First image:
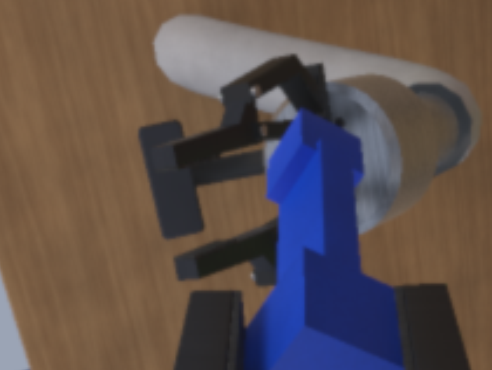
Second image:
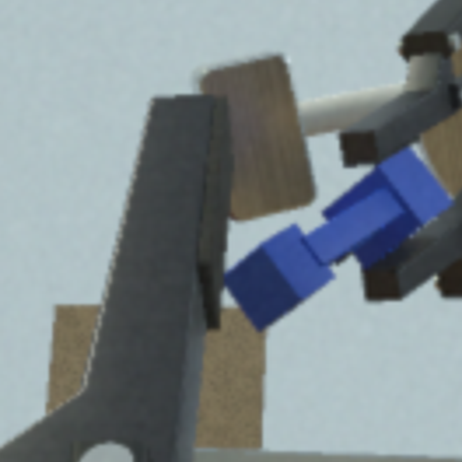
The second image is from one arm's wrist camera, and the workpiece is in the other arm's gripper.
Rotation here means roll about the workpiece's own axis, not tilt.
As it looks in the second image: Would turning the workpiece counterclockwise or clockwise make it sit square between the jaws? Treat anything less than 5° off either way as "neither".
Clockwise
